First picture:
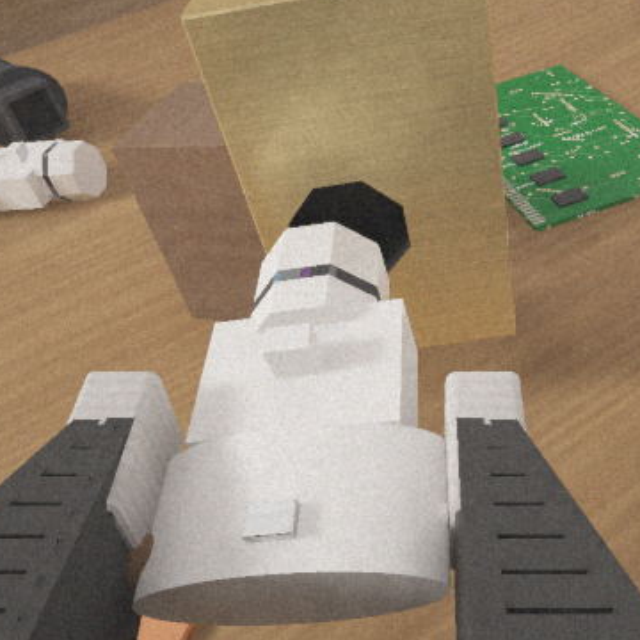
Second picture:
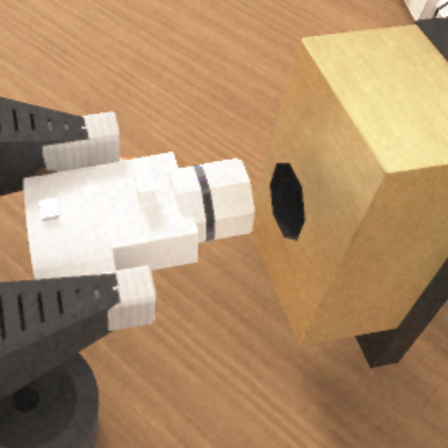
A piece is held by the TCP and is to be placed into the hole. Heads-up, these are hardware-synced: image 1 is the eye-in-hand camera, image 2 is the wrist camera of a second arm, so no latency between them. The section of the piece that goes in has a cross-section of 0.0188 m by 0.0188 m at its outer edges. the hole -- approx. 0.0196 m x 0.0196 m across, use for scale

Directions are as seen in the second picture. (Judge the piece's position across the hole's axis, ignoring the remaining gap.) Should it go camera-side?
Yes.

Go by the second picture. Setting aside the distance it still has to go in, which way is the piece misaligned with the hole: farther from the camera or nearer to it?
Farther

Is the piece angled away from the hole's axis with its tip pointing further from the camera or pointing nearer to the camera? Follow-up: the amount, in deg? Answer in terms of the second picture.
Nearer, 7 deg

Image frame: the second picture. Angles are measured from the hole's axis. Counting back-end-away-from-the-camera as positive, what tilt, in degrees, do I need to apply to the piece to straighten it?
-7 degrees

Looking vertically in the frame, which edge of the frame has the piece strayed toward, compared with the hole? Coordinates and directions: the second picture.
The top edge

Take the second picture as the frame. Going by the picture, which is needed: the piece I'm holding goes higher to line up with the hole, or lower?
lower

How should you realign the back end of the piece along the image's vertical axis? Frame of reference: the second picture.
Tilt it up

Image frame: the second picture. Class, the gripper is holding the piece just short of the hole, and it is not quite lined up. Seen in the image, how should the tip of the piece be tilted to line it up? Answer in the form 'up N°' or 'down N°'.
down 2°
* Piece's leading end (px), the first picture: [327, 268]
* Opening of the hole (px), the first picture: [350, 235]
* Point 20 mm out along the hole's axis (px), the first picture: [345, 308]
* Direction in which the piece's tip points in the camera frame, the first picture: [0.00, -0.77, 0.64]
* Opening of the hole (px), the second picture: [286, 201]
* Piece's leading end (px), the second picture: [243, 195]
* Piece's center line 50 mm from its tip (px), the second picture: [49, 230]
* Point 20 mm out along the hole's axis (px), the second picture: [211, 212]
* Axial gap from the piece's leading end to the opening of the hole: 10.7 mm
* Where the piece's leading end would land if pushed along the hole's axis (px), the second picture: [283, 189]
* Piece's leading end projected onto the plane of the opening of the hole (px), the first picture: [331, 231]

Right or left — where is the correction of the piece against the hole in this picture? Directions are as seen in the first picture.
Right
